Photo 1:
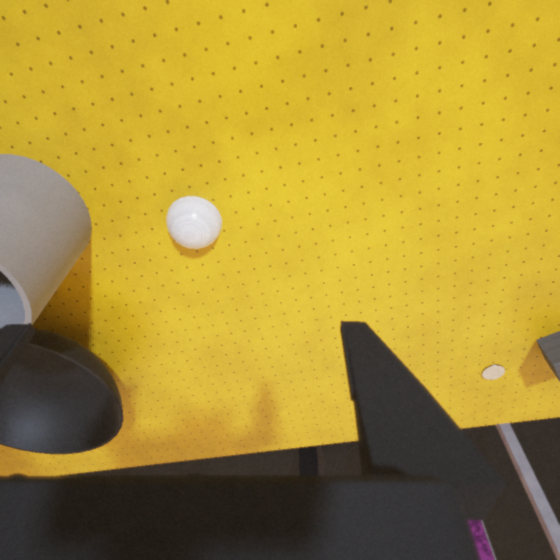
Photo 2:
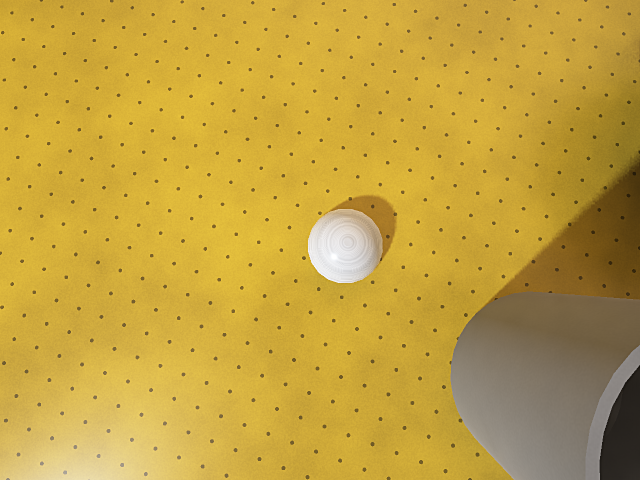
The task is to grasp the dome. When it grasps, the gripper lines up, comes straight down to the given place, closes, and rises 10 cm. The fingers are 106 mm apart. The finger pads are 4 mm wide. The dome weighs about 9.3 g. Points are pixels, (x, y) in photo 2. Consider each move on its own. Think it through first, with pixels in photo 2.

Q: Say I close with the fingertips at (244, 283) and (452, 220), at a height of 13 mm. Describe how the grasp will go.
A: Way in: clear.
The fingers overlap it by 7 mm from their tips.
They meet a corner or a slope.
That's too steep for friction to hold.
Answer: It slips out of the fingers as they lift.

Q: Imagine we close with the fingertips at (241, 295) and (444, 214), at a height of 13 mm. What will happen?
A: Way in: clear.
The fingers overlap it by 7 mm from their tips.
They meet a corner or a slope.
That's too steep for friction to hold.
Answer: It slips out of the fingers as they lift.
